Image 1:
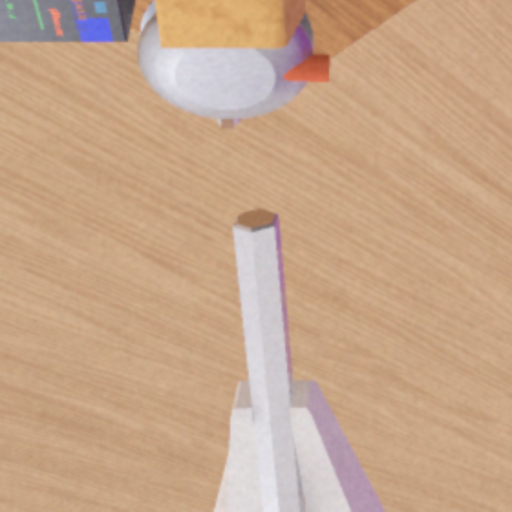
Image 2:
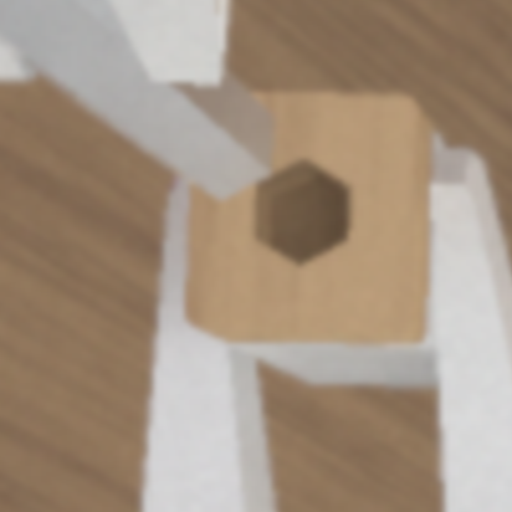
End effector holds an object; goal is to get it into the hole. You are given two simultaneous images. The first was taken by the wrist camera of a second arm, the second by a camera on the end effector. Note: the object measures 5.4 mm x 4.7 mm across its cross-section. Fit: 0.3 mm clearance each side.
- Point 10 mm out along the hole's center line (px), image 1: (245, 114)
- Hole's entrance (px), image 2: (302, 211)
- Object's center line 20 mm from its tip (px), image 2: (129, 64)
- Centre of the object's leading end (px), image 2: (224, 145)
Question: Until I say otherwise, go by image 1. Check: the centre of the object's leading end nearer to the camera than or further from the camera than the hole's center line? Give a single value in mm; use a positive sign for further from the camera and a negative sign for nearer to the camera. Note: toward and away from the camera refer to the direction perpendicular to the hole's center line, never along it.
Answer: 0
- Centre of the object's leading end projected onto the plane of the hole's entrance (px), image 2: (302, 211)
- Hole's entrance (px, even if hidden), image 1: (237, 27)
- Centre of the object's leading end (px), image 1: (255, 218)
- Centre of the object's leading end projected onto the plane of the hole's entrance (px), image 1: (237, 27)
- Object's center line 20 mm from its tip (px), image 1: (269, 362)
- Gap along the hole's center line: 23 mm
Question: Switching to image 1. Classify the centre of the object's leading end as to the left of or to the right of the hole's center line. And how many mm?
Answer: 0 mm
